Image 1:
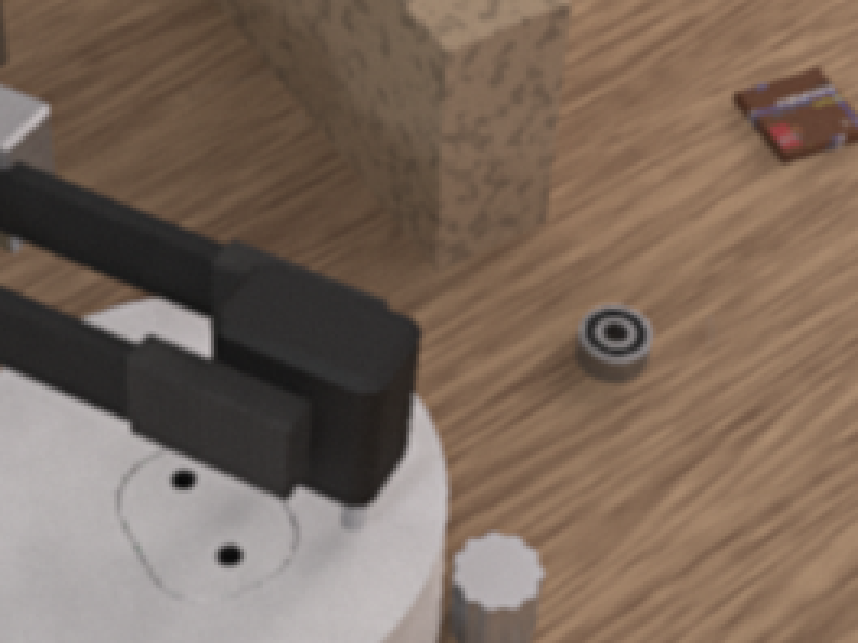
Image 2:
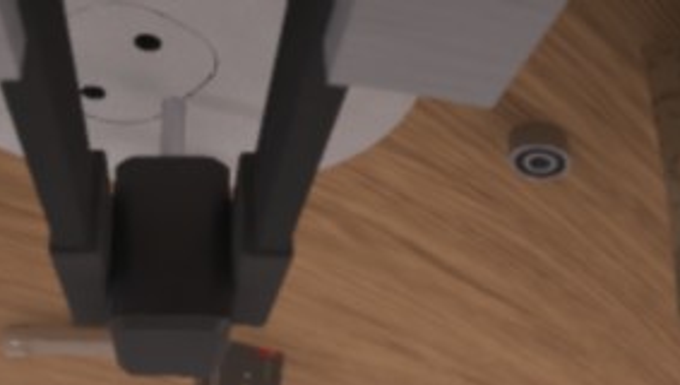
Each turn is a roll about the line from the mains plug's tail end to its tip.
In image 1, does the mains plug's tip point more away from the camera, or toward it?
Away

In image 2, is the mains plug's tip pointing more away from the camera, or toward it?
Away
